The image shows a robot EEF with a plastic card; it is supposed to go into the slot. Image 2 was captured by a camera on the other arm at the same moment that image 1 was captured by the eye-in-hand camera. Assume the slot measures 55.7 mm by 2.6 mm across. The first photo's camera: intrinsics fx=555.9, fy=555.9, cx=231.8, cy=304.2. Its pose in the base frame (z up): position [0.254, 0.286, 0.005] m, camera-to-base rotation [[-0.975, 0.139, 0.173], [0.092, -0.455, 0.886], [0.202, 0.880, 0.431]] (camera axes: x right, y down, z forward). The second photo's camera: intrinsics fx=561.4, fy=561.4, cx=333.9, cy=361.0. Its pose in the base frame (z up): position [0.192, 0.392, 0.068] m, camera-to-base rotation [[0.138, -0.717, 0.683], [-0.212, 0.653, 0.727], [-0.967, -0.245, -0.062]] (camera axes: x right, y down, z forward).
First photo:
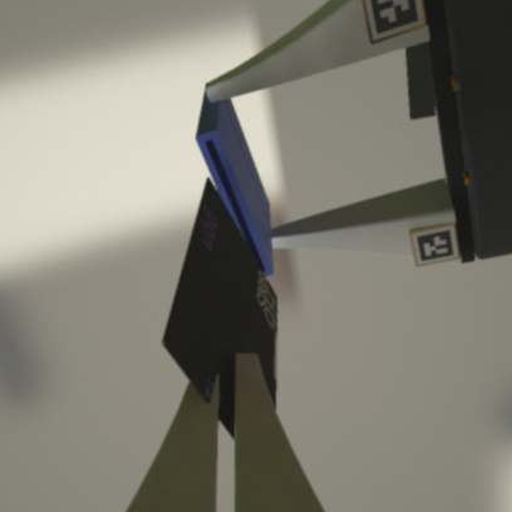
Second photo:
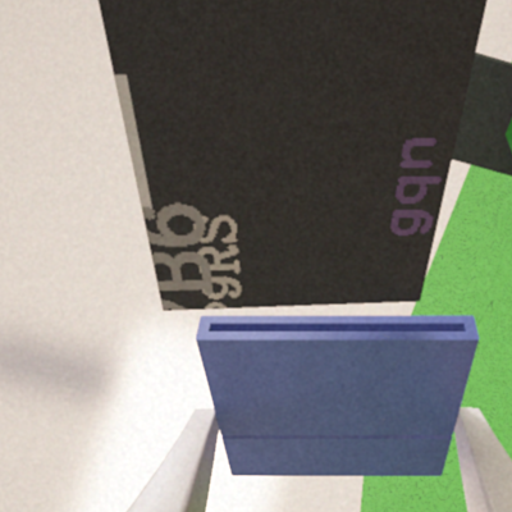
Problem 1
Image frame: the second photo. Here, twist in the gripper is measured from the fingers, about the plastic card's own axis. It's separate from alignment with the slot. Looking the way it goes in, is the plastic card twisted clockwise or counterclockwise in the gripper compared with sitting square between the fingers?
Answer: It's twisted counterclockwise in the gripper.
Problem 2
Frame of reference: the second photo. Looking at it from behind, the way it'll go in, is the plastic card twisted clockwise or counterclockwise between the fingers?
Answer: counterclockwise
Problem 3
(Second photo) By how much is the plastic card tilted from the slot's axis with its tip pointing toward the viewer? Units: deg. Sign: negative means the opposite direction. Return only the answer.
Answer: +2
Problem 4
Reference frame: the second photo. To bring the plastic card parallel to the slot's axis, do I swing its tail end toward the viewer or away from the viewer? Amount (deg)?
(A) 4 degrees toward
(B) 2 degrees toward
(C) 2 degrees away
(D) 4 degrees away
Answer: B
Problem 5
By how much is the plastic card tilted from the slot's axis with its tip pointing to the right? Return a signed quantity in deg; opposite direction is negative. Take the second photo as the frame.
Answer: -4
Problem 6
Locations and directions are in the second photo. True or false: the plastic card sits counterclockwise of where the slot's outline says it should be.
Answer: True.
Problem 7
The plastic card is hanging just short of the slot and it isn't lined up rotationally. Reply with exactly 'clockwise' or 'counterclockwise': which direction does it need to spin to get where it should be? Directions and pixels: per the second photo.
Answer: clockwise
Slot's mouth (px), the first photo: (237, 211)
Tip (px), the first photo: (244, 241)
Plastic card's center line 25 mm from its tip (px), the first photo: (240, 279)
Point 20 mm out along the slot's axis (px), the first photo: (236, 242)
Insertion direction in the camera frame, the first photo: [0.02, -0.63, 0.78]
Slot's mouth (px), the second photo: (337, 327)
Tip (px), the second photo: (295, 305)
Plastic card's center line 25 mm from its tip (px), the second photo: (296, 198)
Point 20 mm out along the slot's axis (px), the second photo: (337, 252)
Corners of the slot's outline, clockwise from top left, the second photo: (210, 323), (464, 323), (466, 331), (208, 331)
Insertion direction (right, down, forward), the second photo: [0.00, 0.67, 0.74]
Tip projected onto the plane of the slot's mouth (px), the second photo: (296, 325)
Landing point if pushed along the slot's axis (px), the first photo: (244, 232)
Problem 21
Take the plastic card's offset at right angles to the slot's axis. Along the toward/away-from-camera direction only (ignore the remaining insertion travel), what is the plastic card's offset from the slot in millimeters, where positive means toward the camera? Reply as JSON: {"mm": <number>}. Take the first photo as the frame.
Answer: {"mm": -8.5}
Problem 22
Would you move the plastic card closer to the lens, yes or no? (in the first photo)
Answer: Yes
